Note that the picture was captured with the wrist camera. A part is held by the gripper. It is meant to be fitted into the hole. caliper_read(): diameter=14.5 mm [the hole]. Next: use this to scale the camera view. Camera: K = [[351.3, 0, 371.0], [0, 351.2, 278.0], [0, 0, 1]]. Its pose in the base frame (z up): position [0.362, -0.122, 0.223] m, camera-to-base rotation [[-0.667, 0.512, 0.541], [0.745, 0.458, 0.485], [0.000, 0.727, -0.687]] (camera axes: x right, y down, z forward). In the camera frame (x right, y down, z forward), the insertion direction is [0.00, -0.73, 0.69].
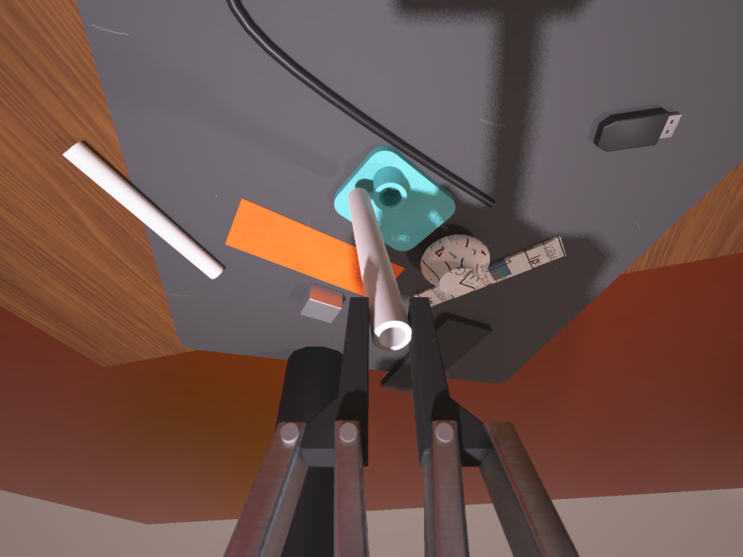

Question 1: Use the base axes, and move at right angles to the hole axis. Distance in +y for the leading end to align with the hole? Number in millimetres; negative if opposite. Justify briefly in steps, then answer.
Move right ≈ 20.1 mm, along [-0.68, 0.73, 0.00]
Move away from the camera ≈ 1.1 mm, along [0.73, 0.68, 0.00]
y: 20.1 × 0.73 + 1.1 × 0.68 = 15.4 mm
So: 15.4
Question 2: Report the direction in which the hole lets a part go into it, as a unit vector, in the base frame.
[0.00, 0.00, -1.00]
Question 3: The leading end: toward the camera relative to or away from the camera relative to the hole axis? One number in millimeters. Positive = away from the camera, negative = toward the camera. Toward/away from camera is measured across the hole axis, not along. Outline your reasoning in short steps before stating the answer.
Leading end at [358, 198], hole at [390, 197]
Gap along the axis ≈ 1.8 mm
Pushed straight in, it lands at [358, 196]
Its miss has a component of 1.5 px toward the camera
Scale that way ≈ 1.32 px/mm
Offset = 1.5 / 1.32 = 1.1 mm
So: -1.1
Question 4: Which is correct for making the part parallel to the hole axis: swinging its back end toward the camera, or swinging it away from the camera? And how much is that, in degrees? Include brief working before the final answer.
Leading end at [358, 198]
50 mm back along its center line: [367, 233]
If it were straight, that would be at [356, 250]
The difference has a component of 14.8 px toward the camera
At about 1.43 px/mm, that's 14.8 / 1.43 = 10.3 mm
Its back end leans asin(10.3 / 50) = 12° that way, so its leading end points away from the camera
So: Away, 12 degrees
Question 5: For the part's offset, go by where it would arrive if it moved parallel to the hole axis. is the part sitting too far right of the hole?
no
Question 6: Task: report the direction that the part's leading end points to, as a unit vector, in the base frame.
[0.24, 0.05, -0.97]
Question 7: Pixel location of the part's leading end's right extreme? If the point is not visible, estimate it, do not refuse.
[369, 197]
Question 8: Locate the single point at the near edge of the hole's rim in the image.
[390, 187]
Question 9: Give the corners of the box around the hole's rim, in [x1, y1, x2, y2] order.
[378, 187, 401, 207]
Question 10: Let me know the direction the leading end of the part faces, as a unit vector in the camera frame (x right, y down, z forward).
[-0.12, -0.56, 0.82]
